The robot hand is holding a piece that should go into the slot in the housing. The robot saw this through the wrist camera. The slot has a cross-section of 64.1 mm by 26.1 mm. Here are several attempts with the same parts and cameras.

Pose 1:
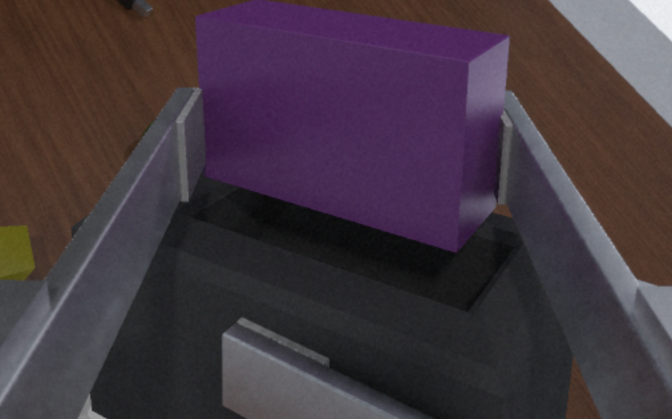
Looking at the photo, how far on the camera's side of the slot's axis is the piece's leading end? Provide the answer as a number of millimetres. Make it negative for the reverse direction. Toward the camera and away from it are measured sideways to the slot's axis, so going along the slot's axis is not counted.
0.9
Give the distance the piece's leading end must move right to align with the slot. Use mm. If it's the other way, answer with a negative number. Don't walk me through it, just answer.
0.6
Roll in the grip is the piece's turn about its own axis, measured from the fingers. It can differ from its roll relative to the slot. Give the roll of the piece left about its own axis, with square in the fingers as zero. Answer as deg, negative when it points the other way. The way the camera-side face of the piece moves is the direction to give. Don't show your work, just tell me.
31
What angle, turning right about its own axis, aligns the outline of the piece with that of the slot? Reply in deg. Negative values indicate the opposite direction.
0
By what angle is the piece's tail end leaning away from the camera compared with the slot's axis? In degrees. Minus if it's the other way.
0
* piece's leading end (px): (344, 192)

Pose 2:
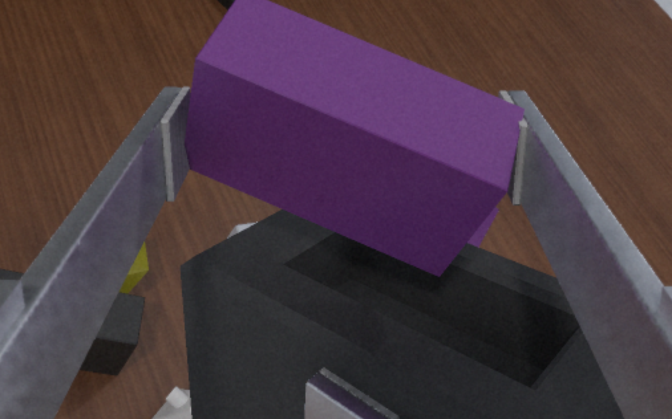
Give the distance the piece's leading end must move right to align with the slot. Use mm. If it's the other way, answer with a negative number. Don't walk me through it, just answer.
22.3
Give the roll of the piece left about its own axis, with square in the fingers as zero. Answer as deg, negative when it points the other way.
18
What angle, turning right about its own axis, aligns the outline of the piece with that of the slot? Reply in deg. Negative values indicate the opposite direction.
-25
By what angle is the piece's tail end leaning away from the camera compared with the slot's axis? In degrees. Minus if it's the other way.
-31
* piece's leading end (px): (325, 184)

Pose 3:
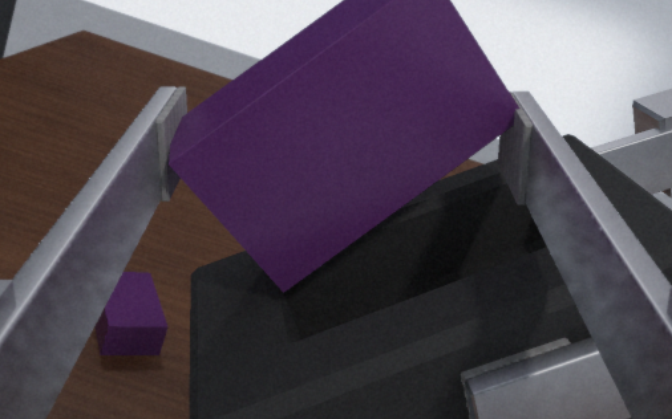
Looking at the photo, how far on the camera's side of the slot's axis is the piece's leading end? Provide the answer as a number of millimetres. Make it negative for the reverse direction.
-6.9
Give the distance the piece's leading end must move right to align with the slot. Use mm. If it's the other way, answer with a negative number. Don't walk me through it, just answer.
4.0
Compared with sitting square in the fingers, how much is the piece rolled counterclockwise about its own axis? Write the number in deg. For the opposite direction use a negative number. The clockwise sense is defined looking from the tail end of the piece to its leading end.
14
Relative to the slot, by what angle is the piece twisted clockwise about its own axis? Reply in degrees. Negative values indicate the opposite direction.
-1
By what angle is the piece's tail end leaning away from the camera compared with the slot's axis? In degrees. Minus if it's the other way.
-2
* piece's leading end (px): (391, 183)
